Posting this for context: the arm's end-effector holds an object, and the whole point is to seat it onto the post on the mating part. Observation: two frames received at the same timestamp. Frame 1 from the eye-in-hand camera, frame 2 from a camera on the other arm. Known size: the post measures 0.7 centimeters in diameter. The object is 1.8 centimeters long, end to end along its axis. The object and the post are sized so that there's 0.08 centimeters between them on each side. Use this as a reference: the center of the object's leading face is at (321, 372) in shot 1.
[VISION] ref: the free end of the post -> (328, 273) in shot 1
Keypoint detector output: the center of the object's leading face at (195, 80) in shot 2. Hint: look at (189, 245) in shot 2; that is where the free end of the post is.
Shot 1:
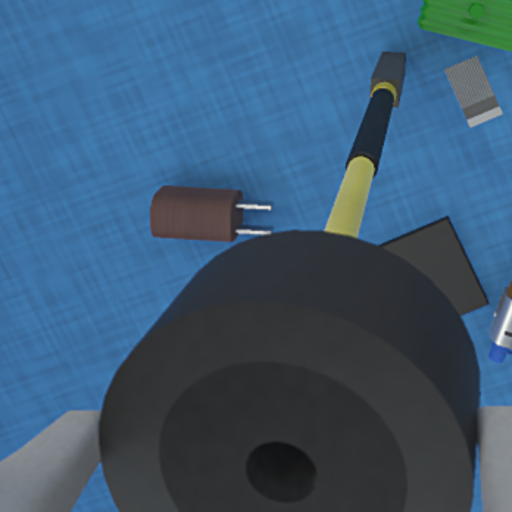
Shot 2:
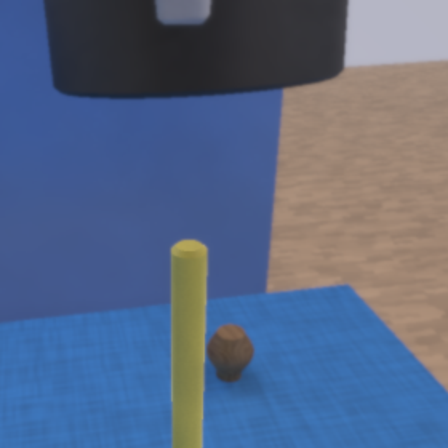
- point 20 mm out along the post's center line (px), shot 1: (309, 335)
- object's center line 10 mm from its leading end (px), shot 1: (300, 424)
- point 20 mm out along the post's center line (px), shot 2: (190, 141)
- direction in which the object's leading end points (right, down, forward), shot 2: [0.07, 0.92, 0.39]
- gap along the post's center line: 31.1 mm
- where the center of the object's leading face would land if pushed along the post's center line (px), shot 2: (192, 254)
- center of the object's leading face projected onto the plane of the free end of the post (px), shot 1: (348, 268)
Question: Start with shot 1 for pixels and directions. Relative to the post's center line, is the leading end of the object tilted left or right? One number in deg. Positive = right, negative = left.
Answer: 5.2
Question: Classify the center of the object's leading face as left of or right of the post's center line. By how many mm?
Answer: 3.2 mm right
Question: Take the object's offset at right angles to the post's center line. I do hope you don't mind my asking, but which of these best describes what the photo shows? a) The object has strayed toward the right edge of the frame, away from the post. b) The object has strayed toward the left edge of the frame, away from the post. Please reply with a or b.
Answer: a
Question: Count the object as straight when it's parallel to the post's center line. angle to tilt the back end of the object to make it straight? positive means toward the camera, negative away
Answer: +4.8°
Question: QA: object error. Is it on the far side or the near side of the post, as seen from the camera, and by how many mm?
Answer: Near side, 2.0 mm
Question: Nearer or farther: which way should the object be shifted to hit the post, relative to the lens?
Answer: Farther
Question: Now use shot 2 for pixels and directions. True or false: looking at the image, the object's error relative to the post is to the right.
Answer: True
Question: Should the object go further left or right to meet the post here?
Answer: left
